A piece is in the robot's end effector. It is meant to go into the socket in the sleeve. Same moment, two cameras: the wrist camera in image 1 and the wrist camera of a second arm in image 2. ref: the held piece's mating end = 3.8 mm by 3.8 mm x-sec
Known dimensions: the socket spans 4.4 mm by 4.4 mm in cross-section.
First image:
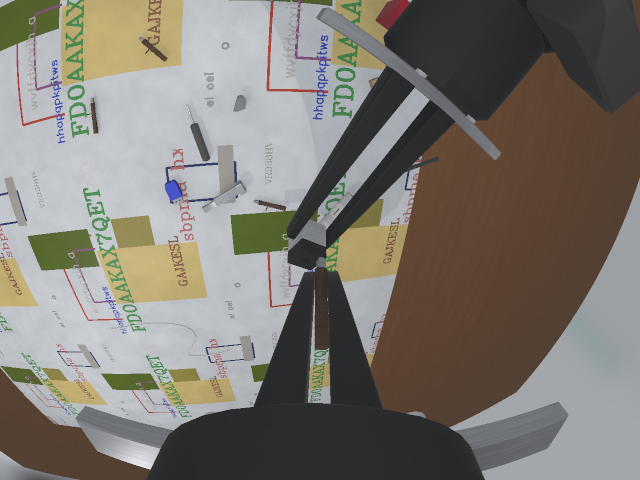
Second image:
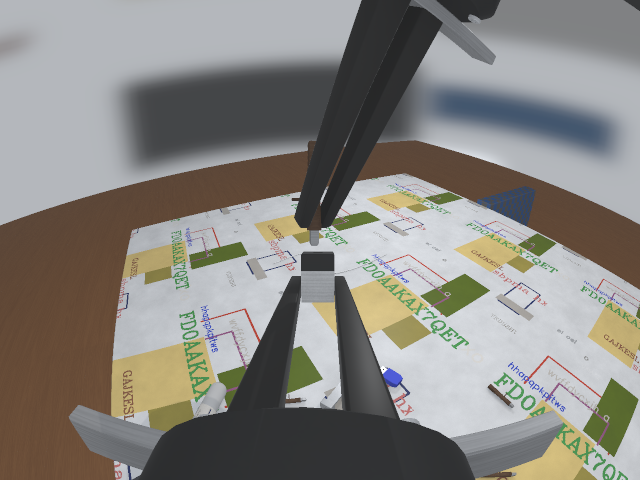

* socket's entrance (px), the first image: (306, 261)
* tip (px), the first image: (320, 258)
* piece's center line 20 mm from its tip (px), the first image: (321, 292)
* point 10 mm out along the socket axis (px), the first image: (306, 276)
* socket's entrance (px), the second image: (317, 252)
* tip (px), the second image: (314, 245)
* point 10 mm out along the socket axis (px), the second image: (317, 232)
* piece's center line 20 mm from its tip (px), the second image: (314, 202)
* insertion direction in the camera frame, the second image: [0.00, 1.00, 0.03]
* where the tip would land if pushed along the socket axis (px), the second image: (314, 255)
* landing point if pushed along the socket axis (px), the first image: (320, 251)
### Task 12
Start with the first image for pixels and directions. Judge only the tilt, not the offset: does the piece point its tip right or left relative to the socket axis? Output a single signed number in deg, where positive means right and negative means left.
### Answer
0.0
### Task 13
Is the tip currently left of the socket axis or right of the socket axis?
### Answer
right
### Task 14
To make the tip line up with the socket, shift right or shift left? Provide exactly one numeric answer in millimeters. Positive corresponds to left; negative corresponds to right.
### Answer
7.9
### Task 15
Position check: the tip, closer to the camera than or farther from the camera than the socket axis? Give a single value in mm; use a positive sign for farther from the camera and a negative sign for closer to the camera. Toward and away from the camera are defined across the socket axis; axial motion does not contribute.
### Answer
-9.7
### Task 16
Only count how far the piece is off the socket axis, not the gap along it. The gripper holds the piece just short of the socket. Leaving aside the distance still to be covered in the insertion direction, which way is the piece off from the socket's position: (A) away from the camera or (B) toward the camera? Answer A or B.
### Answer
B
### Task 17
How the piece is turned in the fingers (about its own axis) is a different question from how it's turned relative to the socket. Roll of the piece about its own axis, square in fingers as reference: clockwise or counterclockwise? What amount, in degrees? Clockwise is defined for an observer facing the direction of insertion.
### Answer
Unclear from this view: probably between 45.0° clockwise and 13.0° counterclockwise. I'd look again from closer, or from another side.
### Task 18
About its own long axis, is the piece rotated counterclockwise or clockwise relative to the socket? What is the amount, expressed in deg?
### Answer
Unclear from this view: somewhere between 18.0° clockwise and 40.0° counterclockwise. A closer look or another angle would help.
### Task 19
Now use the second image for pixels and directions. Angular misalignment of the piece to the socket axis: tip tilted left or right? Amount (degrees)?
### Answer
0.0°
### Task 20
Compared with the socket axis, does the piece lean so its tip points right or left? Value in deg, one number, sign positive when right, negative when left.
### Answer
0.0
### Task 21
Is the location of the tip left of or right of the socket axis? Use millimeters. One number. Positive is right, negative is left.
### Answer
-1.8
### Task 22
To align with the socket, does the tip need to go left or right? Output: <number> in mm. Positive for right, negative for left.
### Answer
1.8
